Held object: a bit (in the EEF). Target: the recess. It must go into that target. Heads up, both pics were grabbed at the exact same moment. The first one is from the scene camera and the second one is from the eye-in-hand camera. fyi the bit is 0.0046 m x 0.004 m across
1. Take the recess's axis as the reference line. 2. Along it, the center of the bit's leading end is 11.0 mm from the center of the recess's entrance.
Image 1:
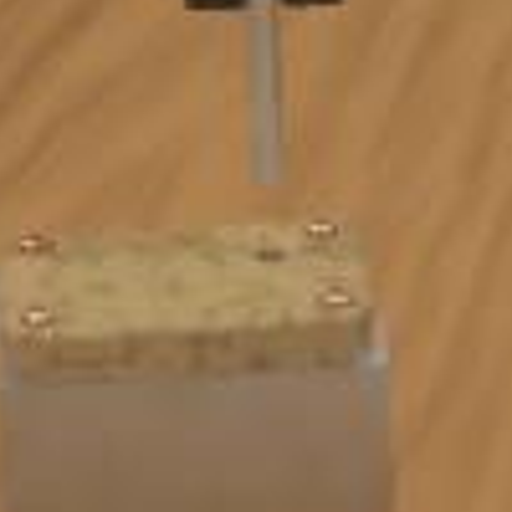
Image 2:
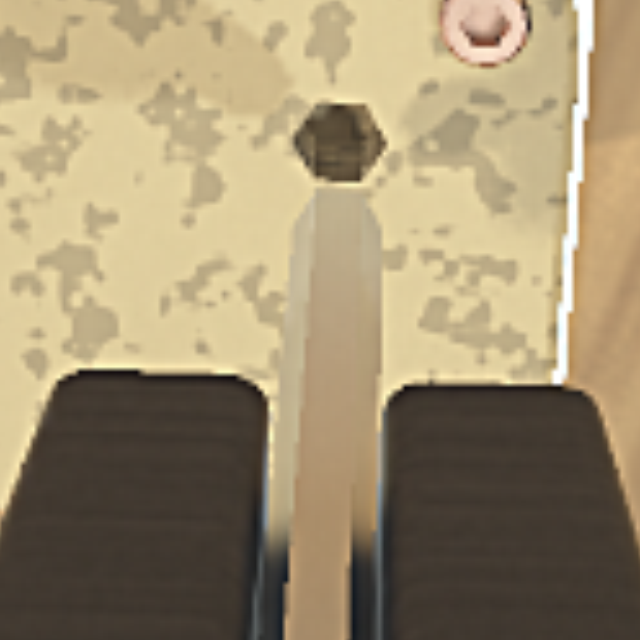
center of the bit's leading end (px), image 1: [269, 182]
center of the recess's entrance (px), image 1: [271, 254]
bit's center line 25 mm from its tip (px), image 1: [262, 15]
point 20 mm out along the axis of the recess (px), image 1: [266, 123]
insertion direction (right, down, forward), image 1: [0.01, 0.91, 0.40]
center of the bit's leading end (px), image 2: [337, 224]
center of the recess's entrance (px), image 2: [339, 142]
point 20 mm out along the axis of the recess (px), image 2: [332, 303]
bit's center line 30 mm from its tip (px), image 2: [321, 536]
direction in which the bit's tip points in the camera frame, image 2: [0.00, -0.38, 0.93]
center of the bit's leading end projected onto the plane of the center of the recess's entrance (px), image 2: [341, 142]
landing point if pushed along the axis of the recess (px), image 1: [272, 254]
